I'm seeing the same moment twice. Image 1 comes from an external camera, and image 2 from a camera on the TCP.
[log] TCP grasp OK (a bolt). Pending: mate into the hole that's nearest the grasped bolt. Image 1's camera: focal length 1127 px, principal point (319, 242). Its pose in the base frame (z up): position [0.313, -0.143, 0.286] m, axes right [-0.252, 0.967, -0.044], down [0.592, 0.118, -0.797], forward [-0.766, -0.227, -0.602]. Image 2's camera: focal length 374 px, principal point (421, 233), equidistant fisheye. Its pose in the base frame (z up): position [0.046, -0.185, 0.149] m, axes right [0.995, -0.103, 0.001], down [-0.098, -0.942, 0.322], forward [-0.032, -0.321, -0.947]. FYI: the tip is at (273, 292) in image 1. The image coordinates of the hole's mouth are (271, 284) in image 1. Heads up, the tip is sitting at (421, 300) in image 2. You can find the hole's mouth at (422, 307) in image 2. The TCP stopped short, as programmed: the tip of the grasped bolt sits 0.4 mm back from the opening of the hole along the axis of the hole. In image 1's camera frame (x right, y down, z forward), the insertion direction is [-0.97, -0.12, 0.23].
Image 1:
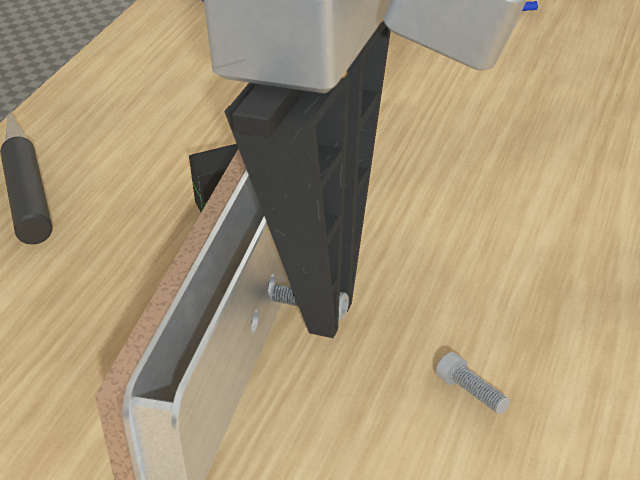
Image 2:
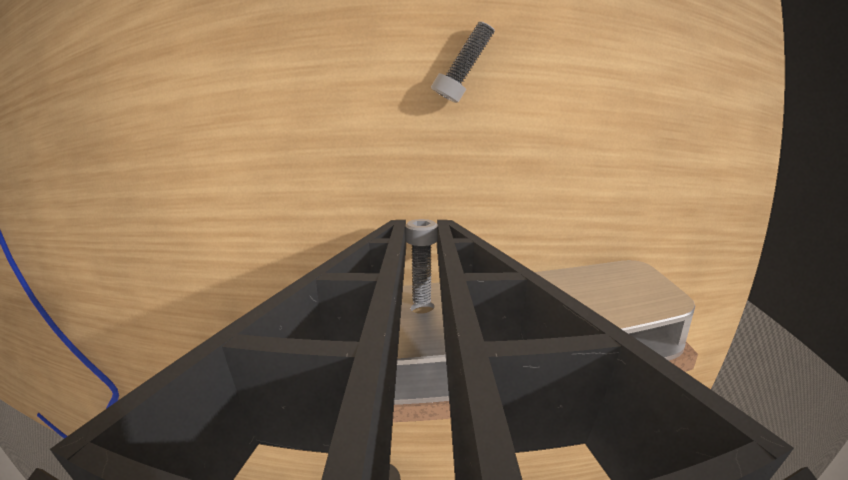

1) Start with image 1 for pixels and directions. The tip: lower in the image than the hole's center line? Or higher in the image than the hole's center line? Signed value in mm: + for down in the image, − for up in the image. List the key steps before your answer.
Tip at (273, 292), hole at (271, 284)
Gap along the axis ≈ 0.4 mm
Pushed straight in, it lands at (272, 292)
Its miss has a component of 7.4 px down in the image
Scale that way ≈ 3.01 px/mm
Offset = 7.4 / 3.01 = 2.5 mm
=> +2.5
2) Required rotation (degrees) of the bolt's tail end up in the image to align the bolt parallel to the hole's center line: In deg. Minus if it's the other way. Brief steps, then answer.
Tip at (273, 292)
20 mm back along its center line: (329, 304)
If it were straight, that would be at (331, 300)
The difference has a component of 3.8 px down in the image
At about 3.05 px/mm, that's 3.8 / 3.05 = 1.2 mm
Its tail end leans asin(1.2 / 20) = 3° that way, so its tip points up in the image
=> +3
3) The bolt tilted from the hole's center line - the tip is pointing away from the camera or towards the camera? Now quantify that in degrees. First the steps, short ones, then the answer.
Tip at (273, 292)
20 mm back along its center line: (329, 304)
If it were straight, that would be at (331, 300)
The difference has a component of 1.0 px towards the camera
At about 0.64 px/mm, that's 1.0 / 0.64 = 1.6 mm
Its tail end leans asin(1.6 / 20) = 5° that way, so its tip points away from the camera
=> 5° away
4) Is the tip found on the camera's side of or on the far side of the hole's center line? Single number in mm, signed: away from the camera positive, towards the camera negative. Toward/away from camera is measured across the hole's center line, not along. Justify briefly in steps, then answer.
Image 1: tip at (273, 292), hole at (271, 284)
Image 2: tip at (421, 300), hole at (422, 307)
Let g be the gap along the axis, d the offset away from image 1's camera, and s the offset downward in image 1
s ≈ 2.5 mm
In image 1 it looks 1.1 mm out along the axis: 0.96 g + 0.26 d = 1.1
In image 2 it looks -0.1 mm across the axis (right is positive): -0.72 d + 0.7 s = -0.1
Solving: g = 0.4 mm, d = 2.6 mm
=> +2.6
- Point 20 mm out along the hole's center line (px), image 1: (329, 292)
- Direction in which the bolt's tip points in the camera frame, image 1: [-0.94, -0.17, 0.31]
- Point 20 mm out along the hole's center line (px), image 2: (415, 245)
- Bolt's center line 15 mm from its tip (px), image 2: (421, 256)
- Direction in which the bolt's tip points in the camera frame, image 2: [0.00, 0.94, 0.33]
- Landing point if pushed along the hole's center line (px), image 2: (421, 301)
